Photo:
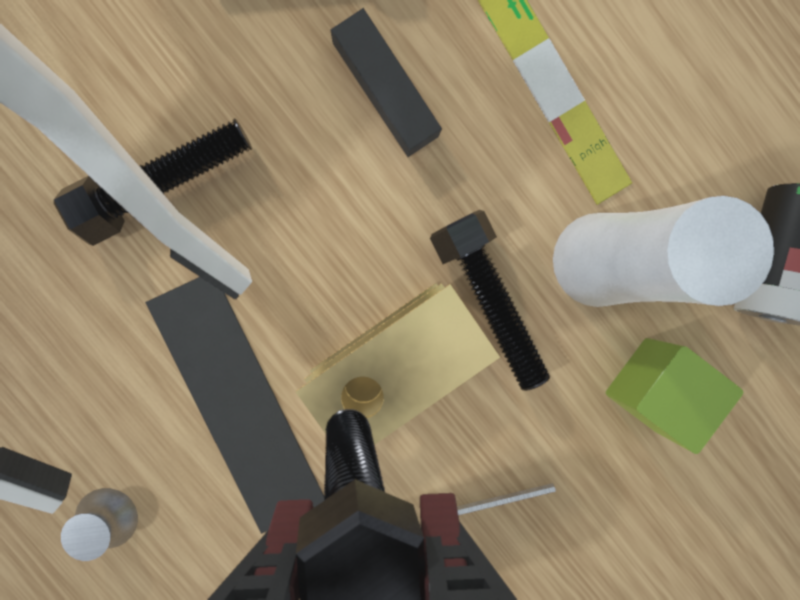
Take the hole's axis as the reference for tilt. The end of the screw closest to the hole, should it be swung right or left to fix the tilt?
It should be swung right.

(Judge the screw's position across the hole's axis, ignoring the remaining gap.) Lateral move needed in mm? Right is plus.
4.4 mm

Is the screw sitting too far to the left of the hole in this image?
Yes

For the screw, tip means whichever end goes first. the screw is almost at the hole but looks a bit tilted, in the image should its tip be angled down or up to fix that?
its tip should be angled down.

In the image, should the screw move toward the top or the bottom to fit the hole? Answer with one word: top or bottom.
top

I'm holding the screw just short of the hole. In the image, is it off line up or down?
down
